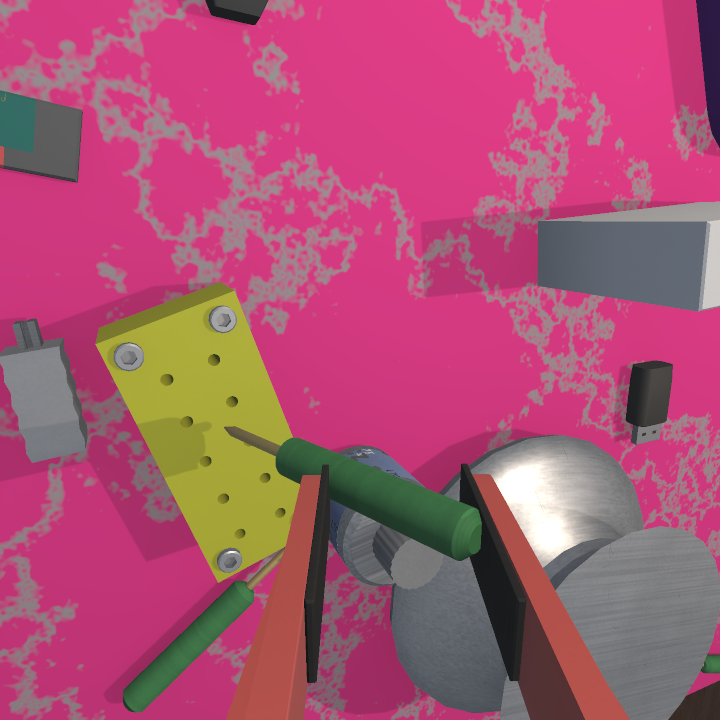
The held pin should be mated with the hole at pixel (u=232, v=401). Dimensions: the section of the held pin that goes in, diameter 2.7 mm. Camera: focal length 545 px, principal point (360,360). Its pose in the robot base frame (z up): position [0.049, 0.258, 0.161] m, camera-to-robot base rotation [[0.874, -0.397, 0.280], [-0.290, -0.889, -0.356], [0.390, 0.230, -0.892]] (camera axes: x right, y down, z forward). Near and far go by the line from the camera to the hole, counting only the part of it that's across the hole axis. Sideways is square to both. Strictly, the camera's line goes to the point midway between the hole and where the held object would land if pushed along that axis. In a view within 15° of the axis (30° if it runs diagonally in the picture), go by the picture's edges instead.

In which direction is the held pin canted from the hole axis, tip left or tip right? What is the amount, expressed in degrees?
Left, 22°

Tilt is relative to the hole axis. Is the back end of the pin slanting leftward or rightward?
It slants rightward.

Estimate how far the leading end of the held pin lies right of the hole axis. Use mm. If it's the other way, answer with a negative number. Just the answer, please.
-4.8

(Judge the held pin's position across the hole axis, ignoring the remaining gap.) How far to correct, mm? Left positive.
-4.8 mm

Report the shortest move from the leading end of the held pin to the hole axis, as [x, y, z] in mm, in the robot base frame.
[4.5, 4.3, 0.0]

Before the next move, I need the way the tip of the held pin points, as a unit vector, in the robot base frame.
[-0.38, 0.11, -0.92]

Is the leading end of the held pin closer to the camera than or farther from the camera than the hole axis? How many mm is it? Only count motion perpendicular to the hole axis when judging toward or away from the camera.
Farther, 4.0 mm

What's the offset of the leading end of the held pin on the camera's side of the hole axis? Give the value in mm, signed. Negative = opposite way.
-4.0

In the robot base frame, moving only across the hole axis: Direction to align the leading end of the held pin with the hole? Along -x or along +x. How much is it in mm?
+x, 4.5 mm

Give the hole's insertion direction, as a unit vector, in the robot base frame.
[0.00, 0.00, -1.00]
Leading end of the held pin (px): (224,427)
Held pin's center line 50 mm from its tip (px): (364,489)
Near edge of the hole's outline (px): (229,396)
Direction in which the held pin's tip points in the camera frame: [-0.72, -0.16, 0.68]
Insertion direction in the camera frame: [-0.39, -0.23, 0.89]
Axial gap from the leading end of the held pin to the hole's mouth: 3.5 mm
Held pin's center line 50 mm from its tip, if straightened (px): (272,523)
